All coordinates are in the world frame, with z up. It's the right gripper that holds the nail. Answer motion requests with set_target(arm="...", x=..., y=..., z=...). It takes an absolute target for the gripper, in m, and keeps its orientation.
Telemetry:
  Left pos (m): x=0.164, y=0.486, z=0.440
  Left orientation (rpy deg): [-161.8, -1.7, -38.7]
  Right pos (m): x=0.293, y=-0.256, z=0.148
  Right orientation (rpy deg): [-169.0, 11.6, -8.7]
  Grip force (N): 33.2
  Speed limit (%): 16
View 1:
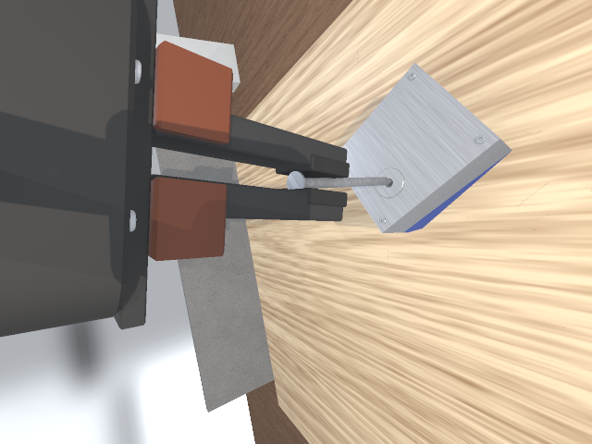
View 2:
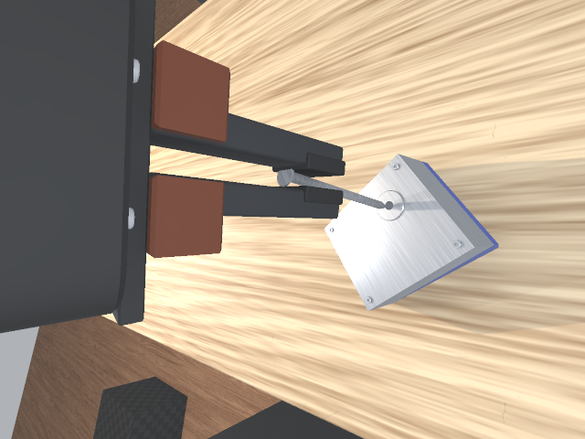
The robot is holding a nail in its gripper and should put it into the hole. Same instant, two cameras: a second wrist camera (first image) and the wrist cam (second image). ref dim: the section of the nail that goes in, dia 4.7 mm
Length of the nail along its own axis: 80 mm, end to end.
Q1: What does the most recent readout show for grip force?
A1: 33.2 N

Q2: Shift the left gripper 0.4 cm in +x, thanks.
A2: set_target(arm="left", x=0.168, y=0.486, z=0.440)
